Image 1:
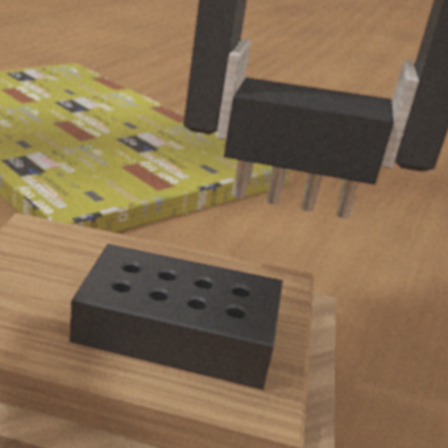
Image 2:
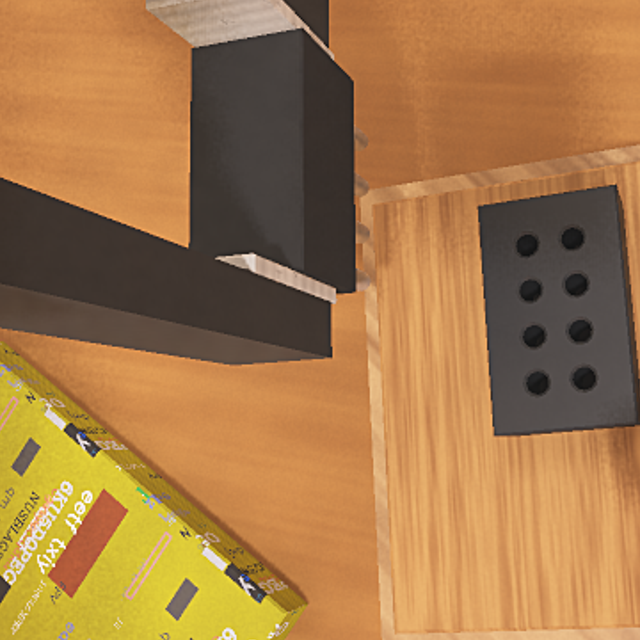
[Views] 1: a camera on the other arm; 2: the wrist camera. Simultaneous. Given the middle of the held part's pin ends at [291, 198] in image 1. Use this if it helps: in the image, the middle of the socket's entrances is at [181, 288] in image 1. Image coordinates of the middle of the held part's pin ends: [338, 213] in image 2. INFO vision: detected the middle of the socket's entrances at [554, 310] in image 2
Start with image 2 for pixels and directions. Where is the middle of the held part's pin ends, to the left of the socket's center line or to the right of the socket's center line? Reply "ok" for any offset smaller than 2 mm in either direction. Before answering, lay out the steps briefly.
Leading end at [338, 213], socket at [554, 310]
Gap along the axis ≈ 9.8 mm
Pushed straight in, it lands at [366, 231]
Its miss has a component of 189.2 px left
Scale that way ≈ 5.43 px/mm
Offset = 189.2 / 5.43 = 34.8 mm
Final answer: left
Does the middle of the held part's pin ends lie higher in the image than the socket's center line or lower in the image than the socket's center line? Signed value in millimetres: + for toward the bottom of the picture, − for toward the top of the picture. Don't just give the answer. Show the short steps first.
Leading end at [338, 213], socket at [554, 310]
Gap along the axis ≈ 9.8 mm
Pushed straight in, it lands at [366, 231]
Its miss has a component of 89.1 px toward the top of the picture
Scale that way ≈ 5.59 px/mm
Offset = 89.1 / 5.59 = 15.9 mm
Final answer: -15.9
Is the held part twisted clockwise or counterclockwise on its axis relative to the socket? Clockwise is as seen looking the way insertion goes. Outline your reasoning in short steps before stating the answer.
Across its leading end, its midline runs from [338, 138] to [339, 290]
Matched to the socket, that would run from [335, 138] to [342, 290]
So it's rolled about 2° clockwise
Final answer: clockwise
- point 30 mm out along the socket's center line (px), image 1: [200, 155]
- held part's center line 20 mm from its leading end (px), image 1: [309, 117]
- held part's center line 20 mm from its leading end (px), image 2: [265, 167]
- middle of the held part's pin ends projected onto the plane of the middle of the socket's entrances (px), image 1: [283, 234]
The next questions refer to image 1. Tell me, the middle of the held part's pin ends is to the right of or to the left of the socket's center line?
right
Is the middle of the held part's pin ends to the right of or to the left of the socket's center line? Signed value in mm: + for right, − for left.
+20.0
